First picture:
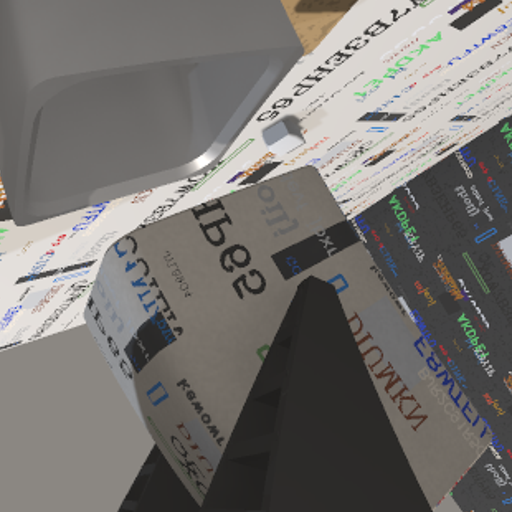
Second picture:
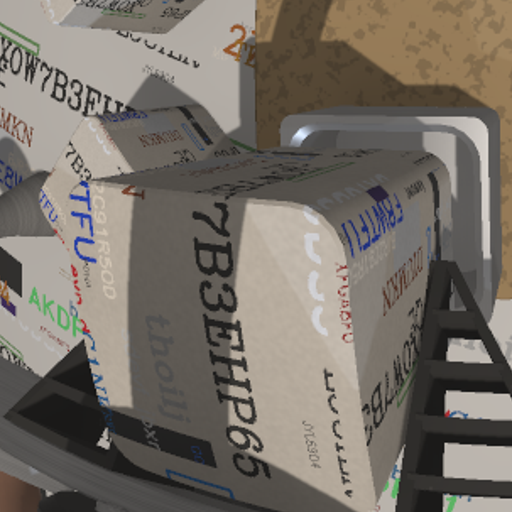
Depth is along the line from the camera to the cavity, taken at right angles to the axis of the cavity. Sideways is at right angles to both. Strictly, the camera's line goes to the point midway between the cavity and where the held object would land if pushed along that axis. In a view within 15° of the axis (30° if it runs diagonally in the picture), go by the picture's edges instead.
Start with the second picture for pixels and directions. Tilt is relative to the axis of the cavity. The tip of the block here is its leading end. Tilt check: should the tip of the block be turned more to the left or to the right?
left

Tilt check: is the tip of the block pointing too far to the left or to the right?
right

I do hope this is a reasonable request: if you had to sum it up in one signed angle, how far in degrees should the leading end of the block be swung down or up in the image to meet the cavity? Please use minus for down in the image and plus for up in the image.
+3°

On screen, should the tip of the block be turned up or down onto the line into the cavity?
up

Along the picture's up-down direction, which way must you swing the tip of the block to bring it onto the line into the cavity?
Upward
